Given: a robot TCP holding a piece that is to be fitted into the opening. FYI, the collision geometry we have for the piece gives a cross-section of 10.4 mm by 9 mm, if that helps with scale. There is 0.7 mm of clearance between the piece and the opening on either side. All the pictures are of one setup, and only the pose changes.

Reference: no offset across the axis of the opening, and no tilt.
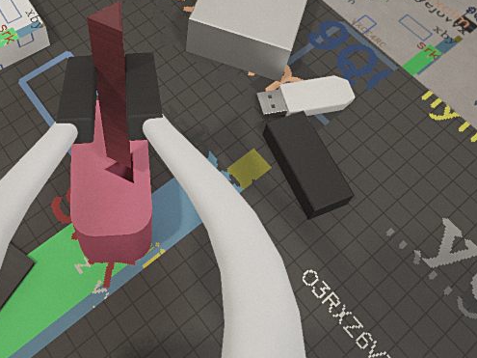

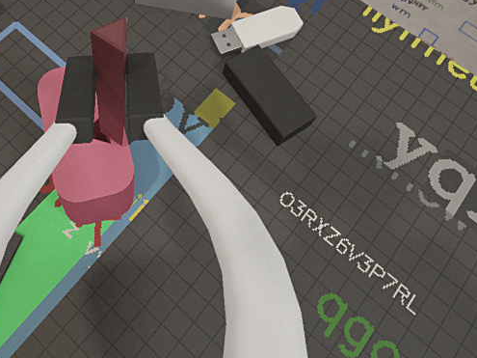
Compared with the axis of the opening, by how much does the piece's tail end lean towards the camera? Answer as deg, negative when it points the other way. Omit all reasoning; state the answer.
4.1
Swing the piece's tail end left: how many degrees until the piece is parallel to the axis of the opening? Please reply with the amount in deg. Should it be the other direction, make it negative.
0.7
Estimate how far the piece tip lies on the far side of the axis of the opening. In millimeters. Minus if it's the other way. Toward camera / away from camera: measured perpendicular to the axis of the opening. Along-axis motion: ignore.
-3.3
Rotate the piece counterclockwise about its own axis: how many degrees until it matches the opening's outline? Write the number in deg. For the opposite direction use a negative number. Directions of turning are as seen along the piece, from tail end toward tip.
18.1
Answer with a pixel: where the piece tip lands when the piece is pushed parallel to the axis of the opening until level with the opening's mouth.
(115, 136)
